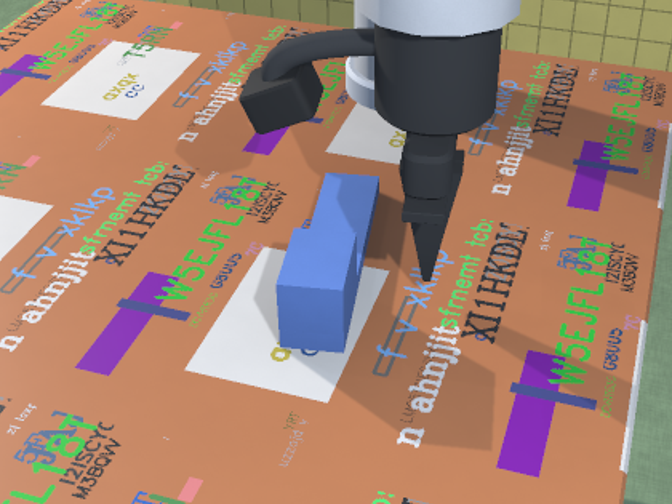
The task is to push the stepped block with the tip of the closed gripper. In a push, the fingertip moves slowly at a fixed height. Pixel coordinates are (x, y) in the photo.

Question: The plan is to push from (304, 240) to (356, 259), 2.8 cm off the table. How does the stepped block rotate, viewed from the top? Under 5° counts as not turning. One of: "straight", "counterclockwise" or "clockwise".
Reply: straight
